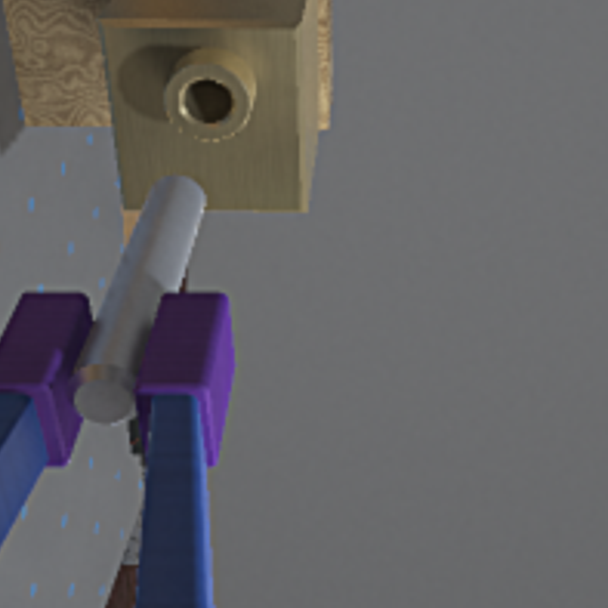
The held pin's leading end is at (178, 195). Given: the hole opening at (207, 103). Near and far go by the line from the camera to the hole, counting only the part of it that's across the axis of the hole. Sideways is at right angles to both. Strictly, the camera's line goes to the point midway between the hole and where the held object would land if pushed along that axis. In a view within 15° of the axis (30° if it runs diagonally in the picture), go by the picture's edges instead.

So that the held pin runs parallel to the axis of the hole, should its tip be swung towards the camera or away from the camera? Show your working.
Tip at (178, 195)
50 mm back along its center line: (115, 367)
If it were straight, that would be at (109, 380)
The difference has a component of 13.7 px towards the camera
At about 5.09 px/mm, that's 13.7 / 5.09 = 2.7 mm
Its back end leans asin(2.7 / 50) = 3° that way, so its tip points away from the camera
So: towards
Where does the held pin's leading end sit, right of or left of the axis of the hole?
right
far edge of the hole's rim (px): (199, 123)
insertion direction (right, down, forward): [-0.01, -0.44, 0.90]
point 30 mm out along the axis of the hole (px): (182, 168)
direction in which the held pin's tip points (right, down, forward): [-0.03, -0.40, 0.92]
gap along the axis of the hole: 43.2 mm
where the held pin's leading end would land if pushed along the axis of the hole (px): (215, 96)
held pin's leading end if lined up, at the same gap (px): (168, 203)
